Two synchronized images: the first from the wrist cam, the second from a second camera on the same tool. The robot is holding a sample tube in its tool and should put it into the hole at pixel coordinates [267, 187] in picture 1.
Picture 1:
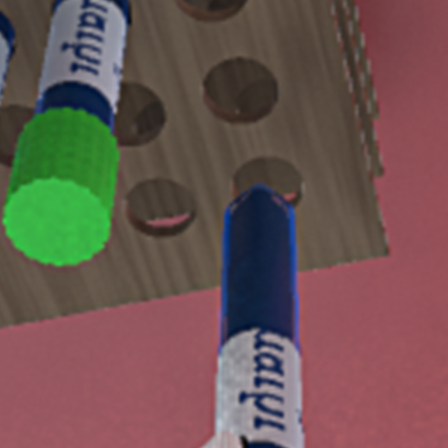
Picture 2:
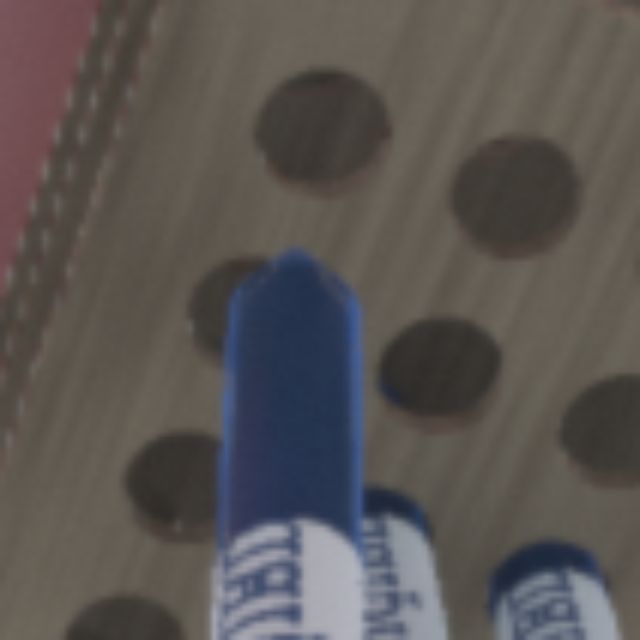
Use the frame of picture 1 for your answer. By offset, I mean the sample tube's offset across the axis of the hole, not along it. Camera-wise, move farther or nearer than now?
Farther
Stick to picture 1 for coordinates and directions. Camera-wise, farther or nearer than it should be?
Nearer
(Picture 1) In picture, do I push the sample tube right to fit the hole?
Yes
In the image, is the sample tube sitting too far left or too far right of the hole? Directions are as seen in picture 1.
Left
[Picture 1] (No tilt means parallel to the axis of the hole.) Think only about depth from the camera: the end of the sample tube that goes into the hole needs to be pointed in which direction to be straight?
Toward the camera
